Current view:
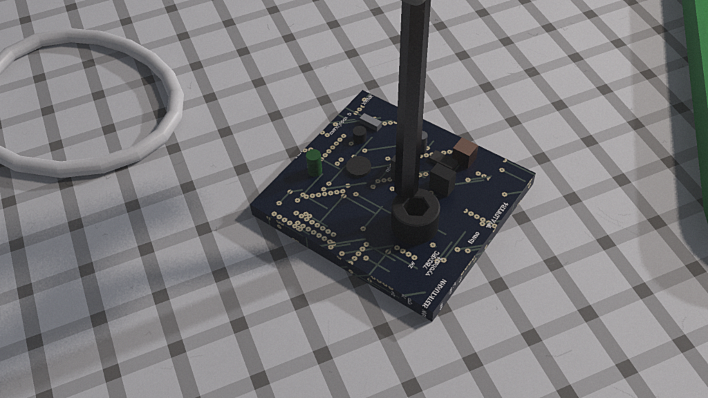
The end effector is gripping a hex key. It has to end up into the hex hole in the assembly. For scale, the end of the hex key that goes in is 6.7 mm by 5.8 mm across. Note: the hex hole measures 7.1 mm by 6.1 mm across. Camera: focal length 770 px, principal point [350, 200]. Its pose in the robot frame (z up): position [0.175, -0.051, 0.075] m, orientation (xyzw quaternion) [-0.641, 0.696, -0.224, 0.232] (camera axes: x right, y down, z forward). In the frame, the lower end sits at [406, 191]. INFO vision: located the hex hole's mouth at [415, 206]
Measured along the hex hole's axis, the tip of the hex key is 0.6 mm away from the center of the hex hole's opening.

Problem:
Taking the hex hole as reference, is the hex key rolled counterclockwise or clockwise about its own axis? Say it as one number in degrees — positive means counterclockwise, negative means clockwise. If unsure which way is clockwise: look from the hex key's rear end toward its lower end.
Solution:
8.3

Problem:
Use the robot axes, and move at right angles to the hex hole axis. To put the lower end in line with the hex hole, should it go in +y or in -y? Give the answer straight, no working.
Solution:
-y

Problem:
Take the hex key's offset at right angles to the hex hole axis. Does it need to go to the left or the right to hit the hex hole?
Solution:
right

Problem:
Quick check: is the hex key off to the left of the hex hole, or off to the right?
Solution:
It's off to the left.

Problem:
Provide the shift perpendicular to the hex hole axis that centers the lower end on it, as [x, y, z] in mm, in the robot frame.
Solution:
[-4.7, -2.2, 0.0]

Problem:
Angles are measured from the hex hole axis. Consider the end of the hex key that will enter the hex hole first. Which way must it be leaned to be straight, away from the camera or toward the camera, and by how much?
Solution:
Away from the camera, 10.3°

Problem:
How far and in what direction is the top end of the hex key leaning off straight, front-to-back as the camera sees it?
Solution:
10.3° away from the camera

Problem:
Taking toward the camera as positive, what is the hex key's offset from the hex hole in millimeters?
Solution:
-4 mm

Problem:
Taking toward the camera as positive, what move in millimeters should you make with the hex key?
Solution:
4 mm

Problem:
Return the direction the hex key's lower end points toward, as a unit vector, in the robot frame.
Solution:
[-0.18, 0.04, -0.98]

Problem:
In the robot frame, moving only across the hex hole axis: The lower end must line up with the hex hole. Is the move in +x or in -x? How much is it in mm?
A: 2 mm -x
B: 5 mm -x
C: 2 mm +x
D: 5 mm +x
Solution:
B
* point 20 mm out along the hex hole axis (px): [418, 158]
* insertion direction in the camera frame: [0.04, 0.61, 0.79]
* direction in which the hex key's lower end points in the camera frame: [0.01, 0.74, 0.67]
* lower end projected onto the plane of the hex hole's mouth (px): [406, 193]
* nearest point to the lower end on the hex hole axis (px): [415, 204]
